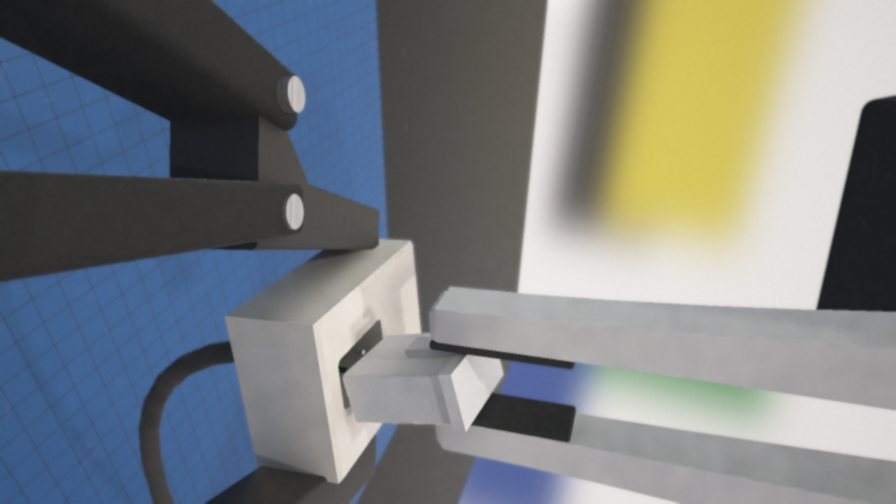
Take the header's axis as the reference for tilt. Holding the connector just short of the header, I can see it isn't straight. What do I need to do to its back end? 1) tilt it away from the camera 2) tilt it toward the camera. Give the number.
1

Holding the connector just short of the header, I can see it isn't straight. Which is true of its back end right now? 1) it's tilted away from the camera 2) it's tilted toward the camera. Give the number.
2

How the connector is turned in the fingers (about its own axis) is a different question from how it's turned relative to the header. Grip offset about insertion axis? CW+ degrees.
+4°

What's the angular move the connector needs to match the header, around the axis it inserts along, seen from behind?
2 degrees counterclockwise

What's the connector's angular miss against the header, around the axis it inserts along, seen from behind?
2 degrees clockwise

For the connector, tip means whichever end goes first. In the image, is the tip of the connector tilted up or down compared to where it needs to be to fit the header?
down

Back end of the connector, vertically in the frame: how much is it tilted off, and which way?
7°, up

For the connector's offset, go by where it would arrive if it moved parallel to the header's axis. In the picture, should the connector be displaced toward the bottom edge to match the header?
No
